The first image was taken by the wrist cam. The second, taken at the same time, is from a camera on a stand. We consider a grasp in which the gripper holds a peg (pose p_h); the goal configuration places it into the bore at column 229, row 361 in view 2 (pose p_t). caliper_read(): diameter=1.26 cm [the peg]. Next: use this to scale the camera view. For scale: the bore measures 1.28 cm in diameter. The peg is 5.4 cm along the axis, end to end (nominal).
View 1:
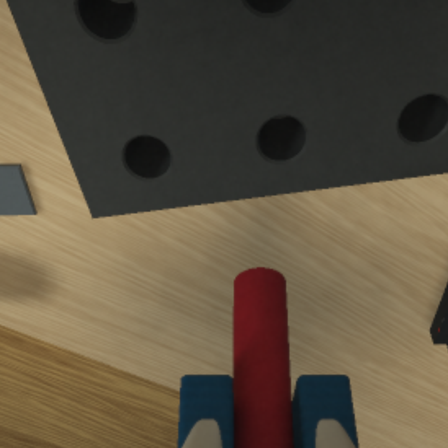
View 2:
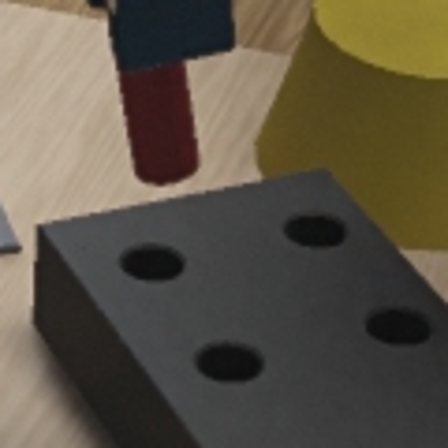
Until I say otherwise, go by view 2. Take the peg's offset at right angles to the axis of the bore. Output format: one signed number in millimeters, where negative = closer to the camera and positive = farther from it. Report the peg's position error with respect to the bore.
2.2

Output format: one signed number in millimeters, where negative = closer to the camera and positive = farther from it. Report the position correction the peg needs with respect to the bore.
-2.2

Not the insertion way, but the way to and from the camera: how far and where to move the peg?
2.2 mm closer to the camera

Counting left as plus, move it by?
-14.9 mm

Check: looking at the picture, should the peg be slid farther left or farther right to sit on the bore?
Farther right

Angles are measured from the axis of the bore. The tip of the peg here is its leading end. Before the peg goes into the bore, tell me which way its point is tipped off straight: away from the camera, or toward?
Away

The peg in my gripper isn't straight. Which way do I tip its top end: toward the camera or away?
Away from the camera.

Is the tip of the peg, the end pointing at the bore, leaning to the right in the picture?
Yes

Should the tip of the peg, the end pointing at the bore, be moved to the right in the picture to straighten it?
No

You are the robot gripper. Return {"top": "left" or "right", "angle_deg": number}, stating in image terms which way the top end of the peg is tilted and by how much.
{"top": "left", "angle_deg": 11}
